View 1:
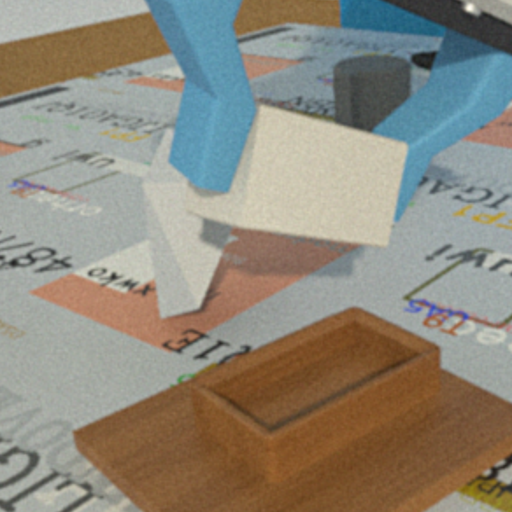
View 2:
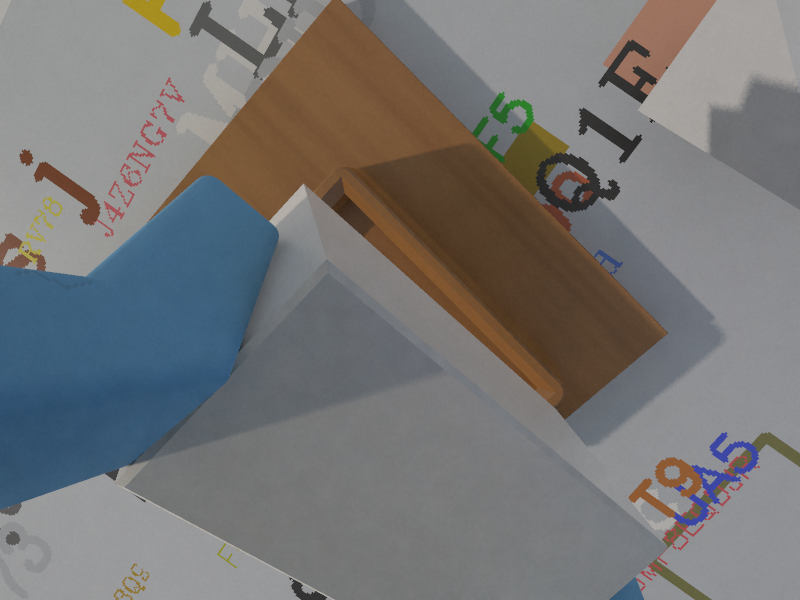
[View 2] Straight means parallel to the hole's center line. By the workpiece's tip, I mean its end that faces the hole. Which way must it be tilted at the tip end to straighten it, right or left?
right

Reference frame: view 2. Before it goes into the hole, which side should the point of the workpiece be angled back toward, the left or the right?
It should be angled back toward the right.

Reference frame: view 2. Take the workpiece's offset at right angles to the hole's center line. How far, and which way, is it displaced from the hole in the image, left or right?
4.7 mm right

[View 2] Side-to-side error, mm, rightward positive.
4.7 mm

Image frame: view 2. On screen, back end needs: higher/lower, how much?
Higher, 11.9°

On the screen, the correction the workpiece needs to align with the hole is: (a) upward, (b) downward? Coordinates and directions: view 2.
(b) downward

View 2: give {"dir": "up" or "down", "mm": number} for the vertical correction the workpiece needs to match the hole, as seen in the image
{"dir": "down", "mm": 5.0}
